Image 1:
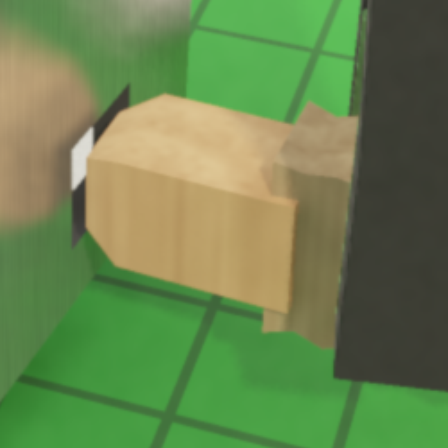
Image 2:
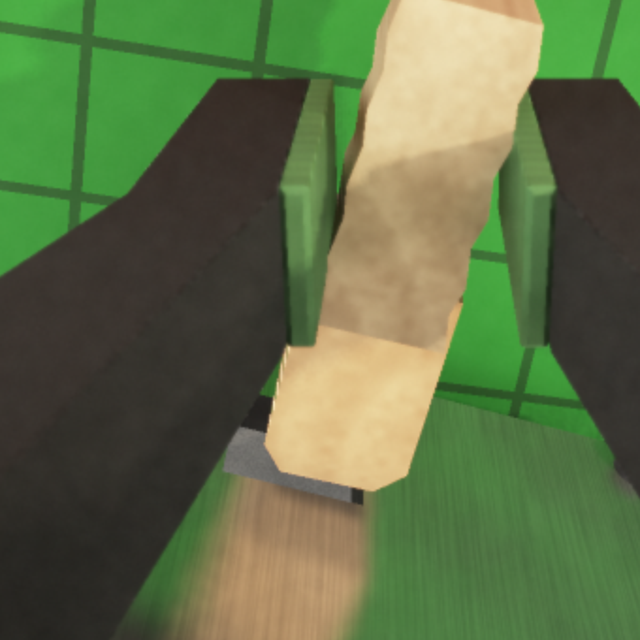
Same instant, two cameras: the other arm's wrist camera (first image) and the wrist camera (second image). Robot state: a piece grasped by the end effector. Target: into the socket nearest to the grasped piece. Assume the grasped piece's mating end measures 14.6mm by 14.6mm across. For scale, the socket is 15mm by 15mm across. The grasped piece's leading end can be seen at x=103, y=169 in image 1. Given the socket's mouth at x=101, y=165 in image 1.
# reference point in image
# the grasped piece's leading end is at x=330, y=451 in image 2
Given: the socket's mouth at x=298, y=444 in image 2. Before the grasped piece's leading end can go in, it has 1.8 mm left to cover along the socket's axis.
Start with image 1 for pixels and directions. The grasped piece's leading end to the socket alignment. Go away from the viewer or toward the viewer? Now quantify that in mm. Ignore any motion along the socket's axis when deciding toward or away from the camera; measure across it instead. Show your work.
Image 1: leading end at x=103, y=169, socket at x=101, y=165
Image 2: leading end at x=330, y=451, socket at x=298, y=444
Let g be the gap along the axis, d the offset away from image 1's camera, and s the offset downward in image 1
s ≈ 0.4 mm
In image 1 it looks 0.4 mm out along the axis: 0.94 g + 0.34 d = 0.4
In image 2 it looks 3.5 mm across the axis (right is positive): -0.83 d + 0.56 s = 3.5
Solving: g = 1.9 mm, d = -3.9 mm
Answer: Away, 3.9 mm
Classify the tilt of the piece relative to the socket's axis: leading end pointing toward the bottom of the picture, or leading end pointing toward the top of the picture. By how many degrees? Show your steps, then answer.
Leading end at x=103, y=169
20 mm back along its center line: x=266, y=211
If it were straight, that would be at x=262, y=221
The difference has a component of 10.8 px toward the top of the picture
At about 8.96 px/mm, that's 10.8 / 8.96 = 1.2 mm
Its rear end leans asin(1.2 / 20) = 3° that way, so its leading end points toward the bottom of the picture
Answer: Down, 3°
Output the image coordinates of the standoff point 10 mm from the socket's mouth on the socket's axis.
x=177, y=190
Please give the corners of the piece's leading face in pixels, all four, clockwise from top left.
x=119, y=112, x=119, y=180, x=86, y=227, x=85, y=157
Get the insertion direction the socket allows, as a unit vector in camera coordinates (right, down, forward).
[-0.90, -0.25, 0.37]
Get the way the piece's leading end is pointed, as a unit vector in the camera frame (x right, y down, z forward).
[-0.92, -0.20, 0.34]
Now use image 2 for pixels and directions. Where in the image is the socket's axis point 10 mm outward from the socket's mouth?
x=324, y=369
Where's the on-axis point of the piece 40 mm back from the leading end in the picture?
x=428, y=114
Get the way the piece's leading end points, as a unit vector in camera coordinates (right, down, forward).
[-0.26, 0.89, 0.38]
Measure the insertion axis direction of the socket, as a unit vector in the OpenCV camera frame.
[-0.31, 0.89, 0.35]
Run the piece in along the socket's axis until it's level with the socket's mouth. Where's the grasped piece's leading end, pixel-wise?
x=325, y=464
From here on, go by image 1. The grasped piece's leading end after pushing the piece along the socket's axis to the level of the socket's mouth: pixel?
x=89, y=164
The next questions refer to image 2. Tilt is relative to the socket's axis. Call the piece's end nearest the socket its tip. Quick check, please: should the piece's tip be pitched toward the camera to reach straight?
Yes
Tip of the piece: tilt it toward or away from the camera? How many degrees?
Toward, 2°
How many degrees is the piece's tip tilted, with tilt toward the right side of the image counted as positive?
3°
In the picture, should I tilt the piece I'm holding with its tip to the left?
Yes
